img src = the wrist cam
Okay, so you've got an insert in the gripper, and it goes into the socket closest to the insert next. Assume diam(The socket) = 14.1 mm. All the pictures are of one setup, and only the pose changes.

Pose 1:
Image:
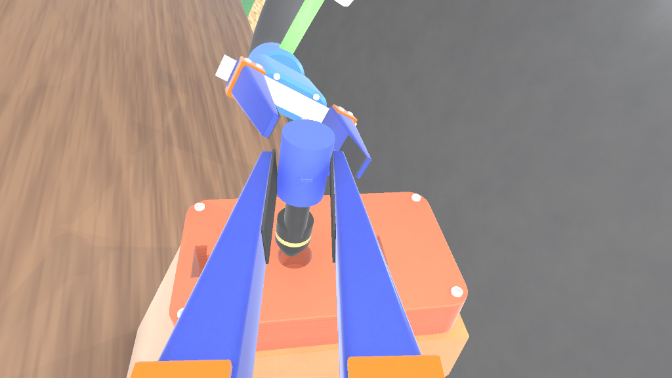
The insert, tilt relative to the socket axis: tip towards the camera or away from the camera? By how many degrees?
away, 1°
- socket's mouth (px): (294, 254)

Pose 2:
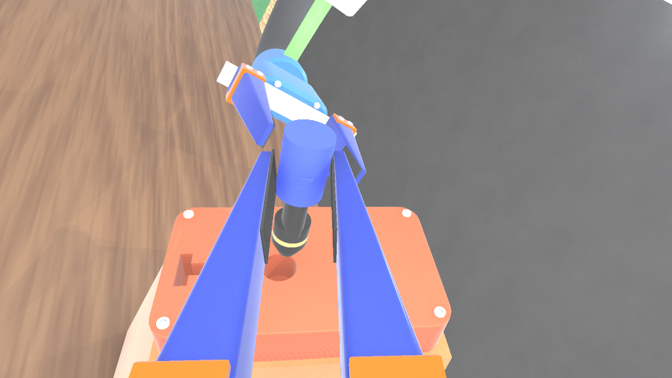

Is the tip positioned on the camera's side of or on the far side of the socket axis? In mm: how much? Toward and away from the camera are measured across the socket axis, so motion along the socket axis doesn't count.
far side, 3 mm
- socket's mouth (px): (279, 267)

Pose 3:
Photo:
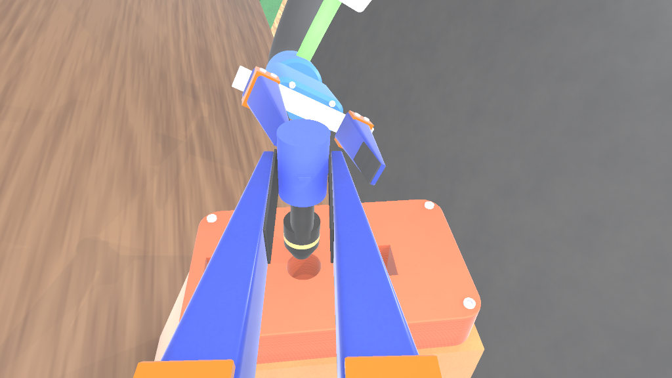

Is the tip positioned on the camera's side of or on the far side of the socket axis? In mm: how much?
far side, 2 mm

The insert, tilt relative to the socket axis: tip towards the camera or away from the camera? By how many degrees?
towards, 1°
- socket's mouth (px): (303, 265)

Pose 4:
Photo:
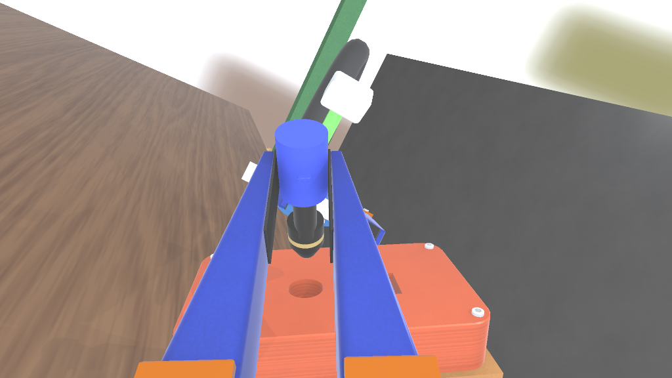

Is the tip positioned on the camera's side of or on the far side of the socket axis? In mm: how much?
far side, 5 mm

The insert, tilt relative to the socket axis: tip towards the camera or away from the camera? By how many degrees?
away, 22°
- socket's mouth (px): (305, 288)

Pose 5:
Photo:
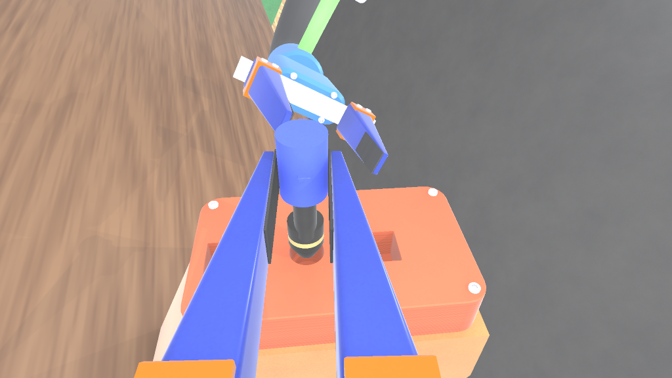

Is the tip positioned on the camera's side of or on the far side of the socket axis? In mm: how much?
0 mm

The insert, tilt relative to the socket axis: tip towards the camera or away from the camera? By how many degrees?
0°
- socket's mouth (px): (306, 251)

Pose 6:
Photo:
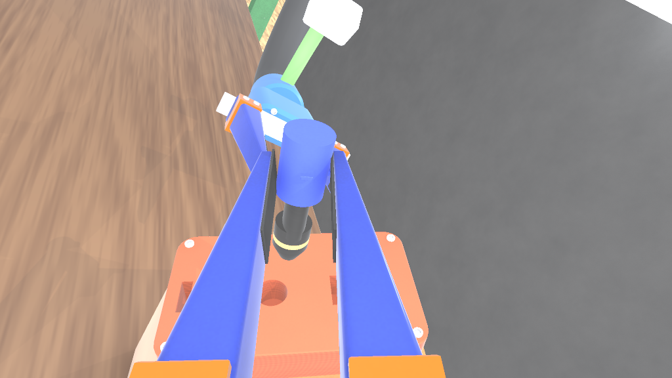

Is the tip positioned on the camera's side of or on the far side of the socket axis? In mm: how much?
camera's side, 4 mm

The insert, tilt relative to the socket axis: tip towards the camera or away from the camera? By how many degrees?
towards, 1°
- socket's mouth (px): (271, 292)

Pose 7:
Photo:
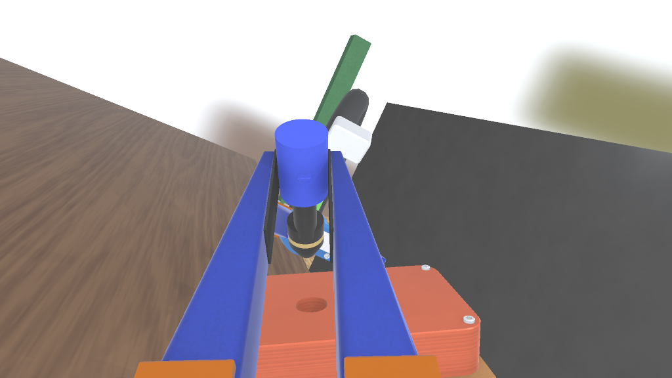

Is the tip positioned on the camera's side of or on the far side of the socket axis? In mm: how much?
camera's side, 9 mm

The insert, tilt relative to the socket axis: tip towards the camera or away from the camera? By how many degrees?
away, 29°
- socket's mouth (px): (311, 304)

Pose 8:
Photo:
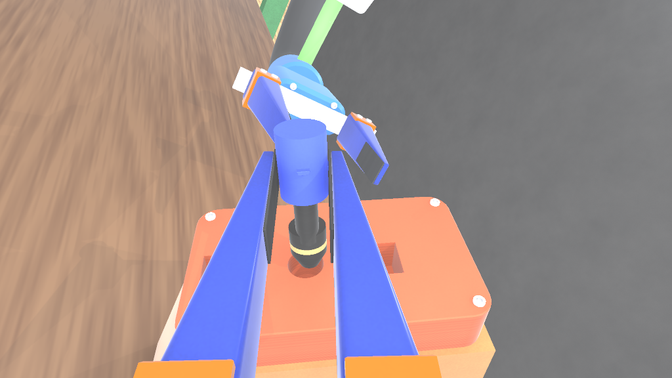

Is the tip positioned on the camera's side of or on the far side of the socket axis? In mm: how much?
0 mm

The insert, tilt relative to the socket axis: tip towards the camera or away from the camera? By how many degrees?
towards, 7°
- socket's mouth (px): (305, 263)
